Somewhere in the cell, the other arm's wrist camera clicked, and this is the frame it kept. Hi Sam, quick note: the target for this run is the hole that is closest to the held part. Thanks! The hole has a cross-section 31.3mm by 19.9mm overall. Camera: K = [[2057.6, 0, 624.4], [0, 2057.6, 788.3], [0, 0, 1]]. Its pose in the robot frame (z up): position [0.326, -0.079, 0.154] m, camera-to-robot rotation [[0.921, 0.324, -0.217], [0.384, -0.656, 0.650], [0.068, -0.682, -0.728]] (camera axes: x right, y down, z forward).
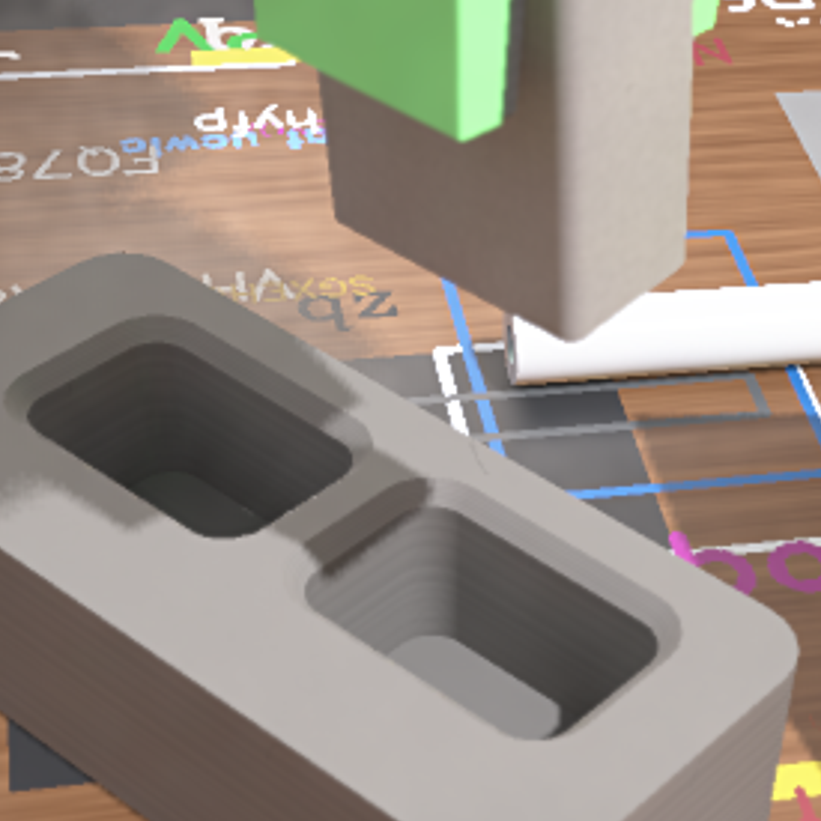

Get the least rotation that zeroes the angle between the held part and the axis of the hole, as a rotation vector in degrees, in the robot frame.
[-5, 2, 0]
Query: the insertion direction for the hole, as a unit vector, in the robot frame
[0.00, 0.00, -1.00]
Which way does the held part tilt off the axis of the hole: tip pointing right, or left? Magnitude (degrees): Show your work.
Tip at (507, 237)
10 mm back along its center line: (503, 127)
If it were straight, that would be at (511, 122)
The difference has a component of 7.9 px left
At about 13.17 px/mm, that's 7.9 / 13.17 = 0.6 mm
Its upper end leans asin(0.6 / 10) = 3° that way, so its tip points right
Answer: Right, 3°
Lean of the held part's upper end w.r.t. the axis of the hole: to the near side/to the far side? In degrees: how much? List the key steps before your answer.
If it were straight, the held part would be seen about 58° from end-on
It's seen about 54° from end-on
Its upper end leans 58 - 54 = 4° to the near side, so its tip points to the far side
Answer: Near side, 4°
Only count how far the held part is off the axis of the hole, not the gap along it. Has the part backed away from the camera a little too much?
Yes
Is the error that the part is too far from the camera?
Yes
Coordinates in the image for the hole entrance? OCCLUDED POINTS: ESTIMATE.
(480, 600)
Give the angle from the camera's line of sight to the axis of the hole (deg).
48°
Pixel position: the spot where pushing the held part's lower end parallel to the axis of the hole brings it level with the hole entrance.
(497, 595)
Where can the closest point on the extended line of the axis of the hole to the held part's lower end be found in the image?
(488, 242)
